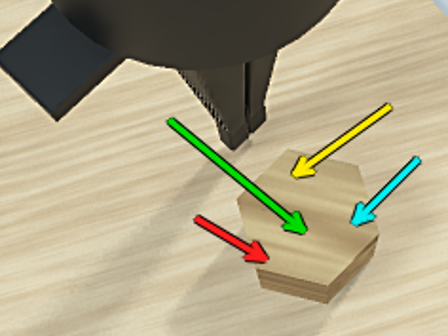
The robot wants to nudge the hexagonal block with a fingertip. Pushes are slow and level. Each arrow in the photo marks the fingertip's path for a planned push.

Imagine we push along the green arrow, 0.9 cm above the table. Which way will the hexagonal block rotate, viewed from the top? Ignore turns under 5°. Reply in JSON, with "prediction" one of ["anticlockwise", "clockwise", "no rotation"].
{"prediction": "no rotation"}
